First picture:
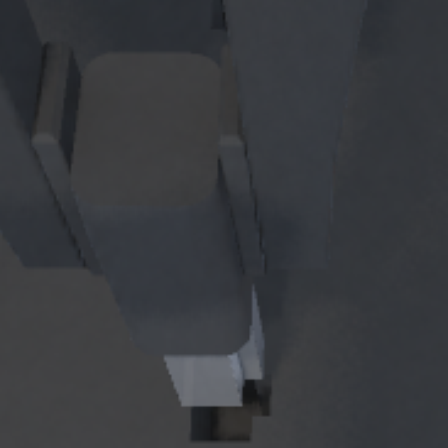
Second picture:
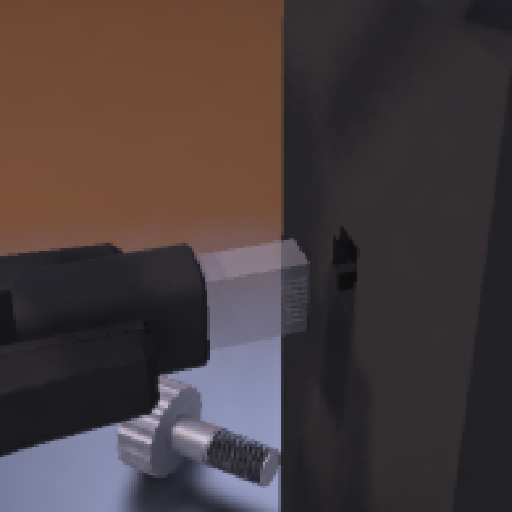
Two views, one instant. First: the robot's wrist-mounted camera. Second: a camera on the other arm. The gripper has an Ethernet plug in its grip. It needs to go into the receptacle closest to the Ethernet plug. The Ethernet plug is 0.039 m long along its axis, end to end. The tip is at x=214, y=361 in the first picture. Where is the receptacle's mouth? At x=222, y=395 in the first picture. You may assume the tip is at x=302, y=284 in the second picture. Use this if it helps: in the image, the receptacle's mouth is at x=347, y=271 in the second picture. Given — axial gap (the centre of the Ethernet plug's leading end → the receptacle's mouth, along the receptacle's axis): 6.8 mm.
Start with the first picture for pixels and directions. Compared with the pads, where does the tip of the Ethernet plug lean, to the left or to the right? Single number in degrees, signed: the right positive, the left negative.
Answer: 0

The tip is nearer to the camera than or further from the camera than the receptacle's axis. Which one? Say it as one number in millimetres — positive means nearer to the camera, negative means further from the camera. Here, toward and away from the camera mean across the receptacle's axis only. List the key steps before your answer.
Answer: The first picture: tip at x=214, y=361, receptacle at x=222, y=395
The second picture: tip at x=302, y=284, receptacle at x=347, y=271
Let g be the gap along the axis, d the offset away from the first picture's camera, and s the offset to the right in the first picture
s ≈ 0.2 mm
In the first picture it looks 3.9 mm out along the axis: 0.45 g + 0.89 d = 3.9
In the second picture it looks 6.6 mm out along the axis: 0.95 g + 0.11 d + 0.3 s = 6.6
Solving: g = 6.8 mm, d = 1.0 mm
Final answer: -1.0

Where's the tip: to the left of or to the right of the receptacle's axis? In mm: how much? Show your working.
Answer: Tip at x=214, y=361, receptacle at x=222, y=395
Gap along the axis ≈ 6.8 mm
Pushed straight in, it lands at x=222, y=388
Its miss has a component of 2.0 px to the right
Scale that way ≈ 8.46 px/mm
Offset = 2.0 / 8.46 = 0.2 mm
Final answer: 0.2 mm right
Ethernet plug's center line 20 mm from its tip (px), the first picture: x=186, y=262
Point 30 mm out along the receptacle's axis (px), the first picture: x=181, y=251
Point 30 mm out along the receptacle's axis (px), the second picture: x=139, y=309
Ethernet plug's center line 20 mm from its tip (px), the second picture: x=163, y=310
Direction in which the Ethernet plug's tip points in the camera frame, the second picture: [0.94, -0.15, 0.32]
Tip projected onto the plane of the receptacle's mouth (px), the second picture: x=346, y=276

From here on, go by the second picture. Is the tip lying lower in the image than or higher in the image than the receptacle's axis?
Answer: Lower

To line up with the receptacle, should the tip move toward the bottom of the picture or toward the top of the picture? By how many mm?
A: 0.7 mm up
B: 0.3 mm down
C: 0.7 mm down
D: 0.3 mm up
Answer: A
